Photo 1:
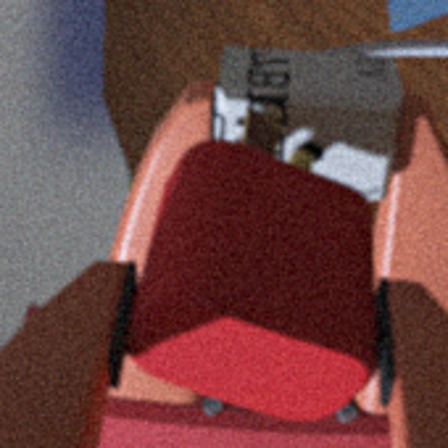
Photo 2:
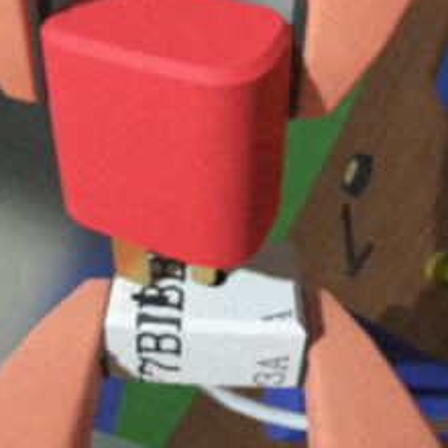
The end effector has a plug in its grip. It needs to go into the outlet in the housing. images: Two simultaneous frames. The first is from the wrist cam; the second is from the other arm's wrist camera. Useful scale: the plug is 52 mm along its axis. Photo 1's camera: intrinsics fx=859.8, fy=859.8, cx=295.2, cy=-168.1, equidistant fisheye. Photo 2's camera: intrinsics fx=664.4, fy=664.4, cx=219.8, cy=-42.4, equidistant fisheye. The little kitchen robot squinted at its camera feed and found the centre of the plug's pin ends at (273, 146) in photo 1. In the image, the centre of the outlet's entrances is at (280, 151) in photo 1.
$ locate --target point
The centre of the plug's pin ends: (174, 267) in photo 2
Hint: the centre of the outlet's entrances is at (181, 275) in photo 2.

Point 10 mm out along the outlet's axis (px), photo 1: (278, 182)
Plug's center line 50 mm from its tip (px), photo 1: (250, 358)
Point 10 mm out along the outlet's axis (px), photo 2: (181, 236)
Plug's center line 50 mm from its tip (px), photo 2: (165, 32)
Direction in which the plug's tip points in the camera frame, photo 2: [-0.01, 0.93, 0.37]
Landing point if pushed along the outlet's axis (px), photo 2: (174, 270)
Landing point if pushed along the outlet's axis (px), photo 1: (273, 144)
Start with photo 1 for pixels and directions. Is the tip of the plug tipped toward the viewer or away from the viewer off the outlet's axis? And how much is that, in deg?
Toward, 4°
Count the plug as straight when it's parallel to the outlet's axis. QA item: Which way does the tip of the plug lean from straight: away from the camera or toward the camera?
The tip leans 4° toward the camera.
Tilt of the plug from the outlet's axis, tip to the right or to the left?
Right
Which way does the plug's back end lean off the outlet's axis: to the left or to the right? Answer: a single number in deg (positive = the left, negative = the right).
2
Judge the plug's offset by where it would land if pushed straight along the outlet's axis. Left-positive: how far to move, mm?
-1.3 mm
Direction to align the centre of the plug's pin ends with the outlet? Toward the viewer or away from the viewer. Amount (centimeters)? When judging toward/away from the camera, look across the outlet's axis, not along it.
Away, 0.15 cm
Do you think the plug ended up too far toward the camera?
Yes
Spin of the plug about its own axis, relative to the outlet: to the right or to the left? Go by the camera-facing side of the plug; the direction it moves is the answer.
Right
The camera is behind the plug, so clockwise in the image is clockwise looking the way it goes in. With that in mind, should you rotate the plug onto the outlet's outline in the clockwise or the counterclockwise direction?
Rotate it in the counterclockwise direction.
